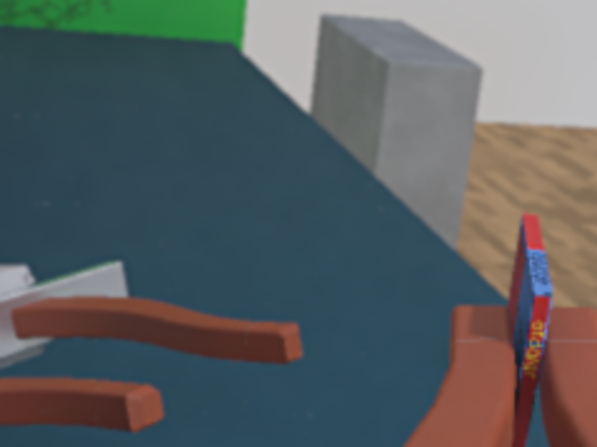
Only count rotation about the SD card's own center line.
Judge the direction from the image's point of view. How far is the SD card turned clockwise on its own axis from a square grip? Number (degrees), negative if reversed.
8
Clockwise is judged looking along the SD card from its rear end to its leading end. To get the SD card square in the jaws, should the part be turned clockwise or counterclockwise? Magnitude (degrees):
Counterclockwise, 8 deg
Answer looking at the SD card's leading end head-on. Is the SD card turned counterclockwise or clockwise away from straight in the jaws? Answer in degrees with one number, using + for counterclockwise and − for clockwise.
8
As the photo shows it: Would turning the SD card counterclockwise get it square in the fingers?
Yes
